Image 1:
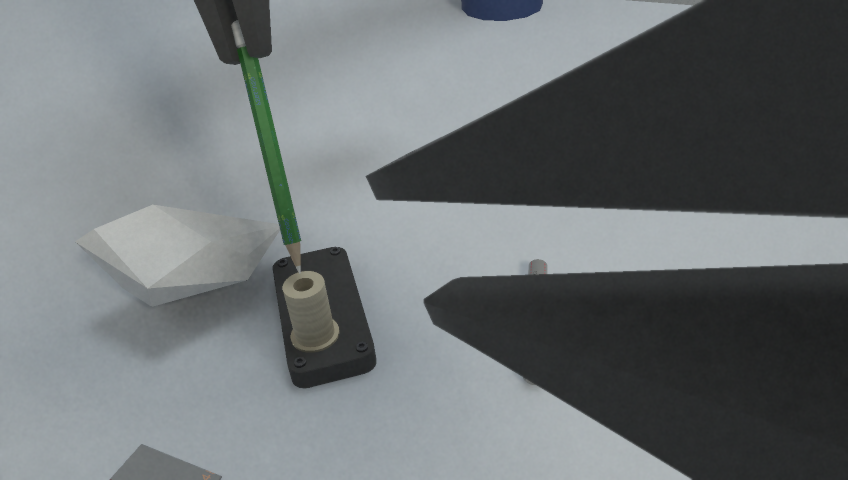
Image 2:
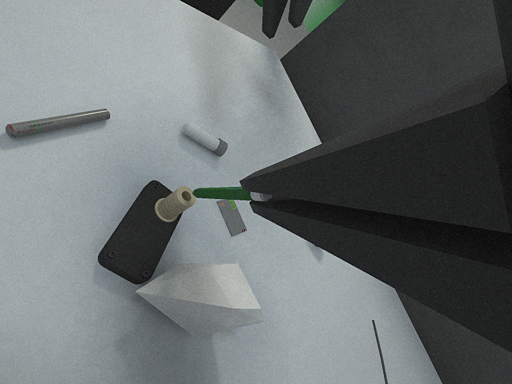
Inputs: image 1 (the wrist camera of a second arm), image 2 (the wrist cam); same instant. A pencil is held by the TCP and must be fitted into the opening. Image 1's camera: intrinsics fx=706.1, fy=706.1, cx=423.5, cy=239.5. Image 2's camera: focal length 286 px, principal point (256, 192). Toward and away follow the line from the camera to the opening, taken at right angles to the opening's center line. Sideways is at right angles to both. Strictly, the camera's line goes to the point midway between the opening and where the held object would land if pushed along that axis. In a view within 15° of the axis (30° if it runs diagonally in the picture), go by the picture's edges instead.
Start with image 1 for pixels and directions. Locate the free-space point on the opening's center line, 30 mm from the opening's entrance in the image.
(289, 227)

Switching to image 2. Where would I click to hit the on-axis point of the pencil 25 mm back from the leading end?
(203, 193)

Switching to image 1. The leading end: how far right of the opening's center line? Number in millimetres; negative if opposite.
-0.4

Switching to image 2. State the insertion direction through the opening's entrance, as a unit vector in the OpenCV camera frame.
[-0.71, 0.41, 0.57]

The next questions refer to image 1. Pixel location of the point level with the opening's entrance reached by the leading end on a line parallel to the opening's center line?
(302, 284)

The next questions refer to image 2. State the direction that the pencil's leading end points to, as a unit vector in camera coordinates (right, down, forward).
[-0.53, 0.00, 0.85]

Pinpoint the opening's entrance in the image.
(186, 196)

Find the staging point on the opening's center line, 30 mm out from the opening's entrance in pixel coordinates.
(210, 179)

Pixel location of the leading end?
(191, 192)

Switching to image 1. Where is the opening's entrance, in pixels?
(303, 284)

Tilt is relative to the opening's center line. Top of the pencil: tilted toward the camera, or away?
Away

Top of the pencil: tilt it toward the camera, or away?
Toward

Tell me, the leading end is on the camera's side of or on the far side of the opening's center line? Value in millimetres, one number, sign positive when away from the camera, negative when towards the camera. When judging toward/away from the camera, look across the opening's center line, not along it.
-0.1

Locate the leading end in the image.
(299, 273)

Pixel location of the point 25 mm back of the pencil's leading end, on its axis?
(285, 214)

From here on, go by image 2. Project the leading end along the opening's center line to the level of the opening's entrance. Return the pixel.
(187, 196)

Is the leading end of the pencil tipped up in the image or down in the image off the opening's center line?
Up

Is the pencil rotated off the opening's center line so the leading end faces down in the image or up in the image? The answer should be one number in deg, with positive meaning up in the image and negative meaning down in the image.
11
